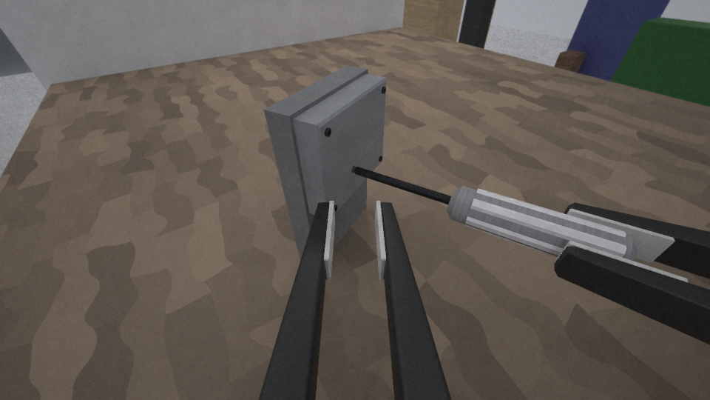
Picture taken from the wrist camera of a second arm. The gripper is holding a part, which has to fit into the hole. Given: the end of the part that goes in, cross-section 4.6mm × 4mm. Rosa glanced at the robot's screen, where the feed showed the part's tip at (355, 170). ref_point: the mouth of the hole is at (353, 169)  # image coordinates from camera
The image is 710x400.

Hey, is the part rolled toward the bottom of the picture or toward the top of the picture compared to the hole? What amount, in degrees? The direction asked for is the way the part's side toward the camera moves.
Hard to tell from this view: probably between 11.0° up and 47.0° down. I'd look again from closer, or from another side.

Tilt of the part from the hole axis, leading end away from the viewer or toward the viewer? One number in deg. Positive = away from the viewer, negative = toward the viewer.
0.0
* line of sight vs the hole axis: 64.8°
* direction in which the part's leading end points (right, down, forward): [-0.86, -0.32, 0.39]
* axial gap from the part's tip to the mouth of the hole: 1.5 mm
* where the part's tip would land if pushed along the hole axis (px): (353, 169)
